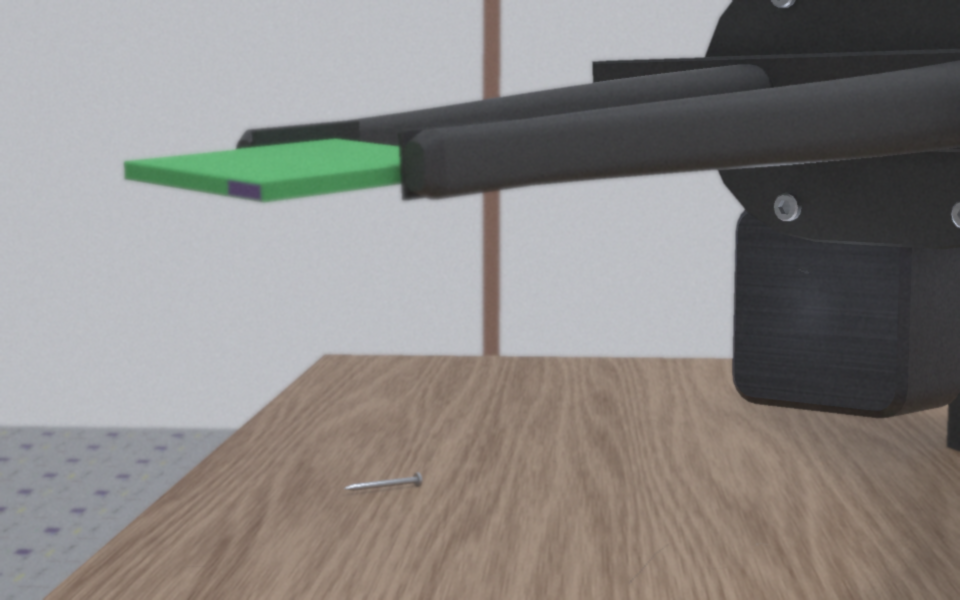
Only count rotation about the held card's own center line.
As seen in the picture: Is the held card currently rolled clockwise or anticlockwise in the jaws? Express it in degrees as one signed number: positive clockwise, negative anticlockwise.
+4
